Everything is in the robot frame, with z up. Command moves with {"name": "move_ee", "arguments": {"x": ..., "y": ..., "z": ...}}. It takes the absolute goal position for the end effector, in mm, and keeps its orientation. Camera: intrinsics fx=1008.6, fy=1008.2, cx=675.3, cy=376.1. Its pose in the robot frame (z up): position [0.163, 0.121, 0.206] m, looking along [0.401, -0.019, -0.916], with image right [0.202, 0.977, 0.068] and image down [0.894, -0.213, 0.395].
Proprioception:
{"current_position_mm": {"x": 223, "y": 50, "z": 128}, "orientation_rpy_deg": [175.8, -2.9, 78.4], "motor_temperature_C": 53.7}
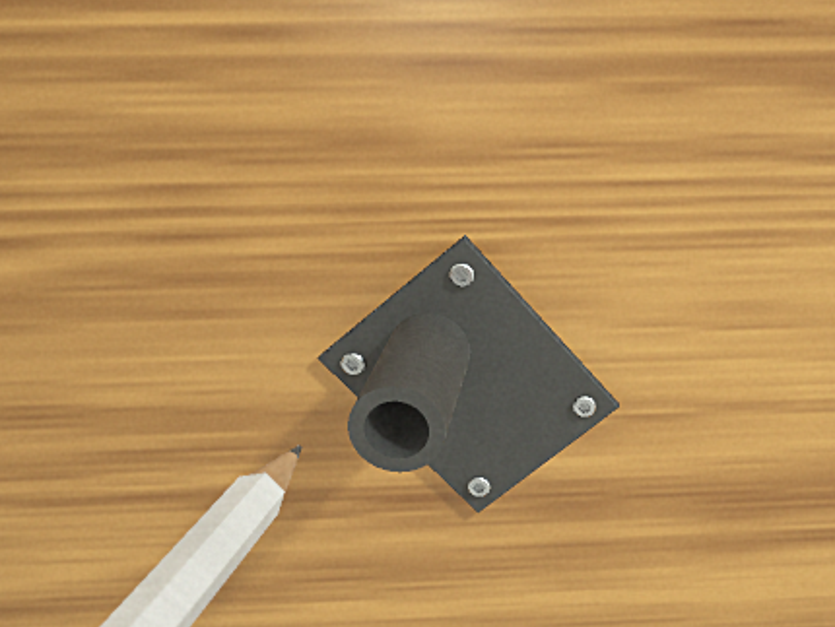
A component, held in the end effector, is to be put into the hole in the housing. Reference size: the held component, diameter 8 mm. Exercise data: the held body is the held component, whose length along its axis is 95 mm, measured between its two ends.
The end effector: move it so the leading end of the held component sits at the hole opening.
{"name": "move_ee", "arguments": {"x": 227, "y": 64, "z": 119}}
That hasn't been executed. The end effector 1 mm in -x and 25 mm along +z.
{"name": "move_ee", "arguments": {"x": 222, "y": 50, "z": 153}}
